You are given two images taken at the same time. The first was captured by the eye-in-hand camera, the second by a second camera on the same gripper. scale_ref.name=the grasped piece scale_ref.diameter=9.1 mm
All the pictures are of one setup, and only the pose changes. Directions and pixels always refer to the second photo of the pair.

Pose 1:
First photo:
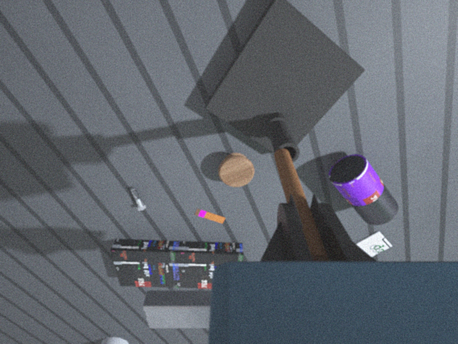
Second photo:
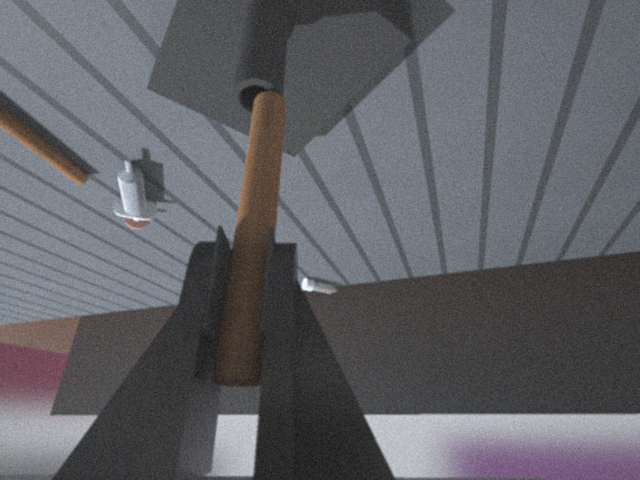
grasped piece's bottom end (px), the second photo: (270, 105)
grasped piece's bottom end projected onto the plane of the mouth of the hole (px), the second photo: (270, 100)
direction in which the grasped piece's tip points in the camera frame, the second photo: [0.01, -0.86, 0.51]

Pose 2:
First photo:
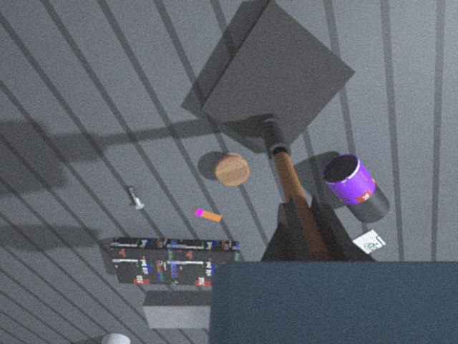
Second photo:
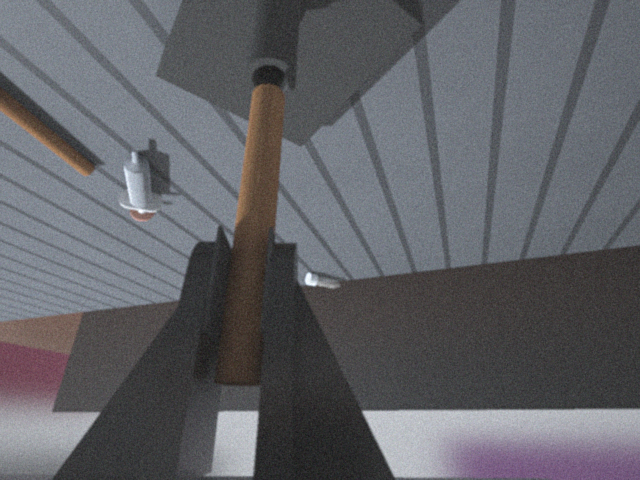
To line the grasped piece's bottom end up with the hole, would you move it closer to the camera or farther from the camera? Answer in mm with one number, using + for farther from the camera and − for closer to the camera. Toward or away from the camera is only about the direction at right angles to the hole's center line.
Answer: 0.0
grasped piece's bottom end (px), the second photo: (268, 97)
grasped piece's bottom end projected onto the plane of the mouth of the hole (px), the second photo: (270, 80)
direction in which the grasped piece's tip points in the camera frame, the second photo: [0.01, -0.89, 0.46]
